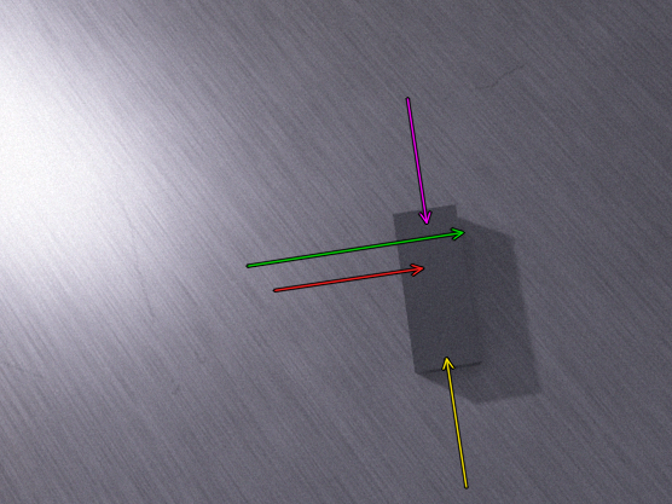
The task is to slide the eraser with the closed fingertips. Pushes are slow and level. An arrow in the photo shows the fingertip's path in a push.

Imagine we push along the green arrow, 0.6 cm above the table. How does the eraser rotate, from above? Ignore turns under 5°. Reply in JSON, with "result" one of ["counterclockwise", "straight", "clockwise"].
{"result": "clockwise"}
